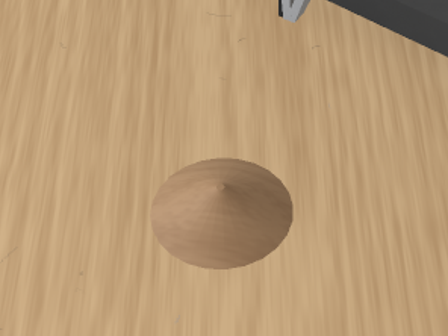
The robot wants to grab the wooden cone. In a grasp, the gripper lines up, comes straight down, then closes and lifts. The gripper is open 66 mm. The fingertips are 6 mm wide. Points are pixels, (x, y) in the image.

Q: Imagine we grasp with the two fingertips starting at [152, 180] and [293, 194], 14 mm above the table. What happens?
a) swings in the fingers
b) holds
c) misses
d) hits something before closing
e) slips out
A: e
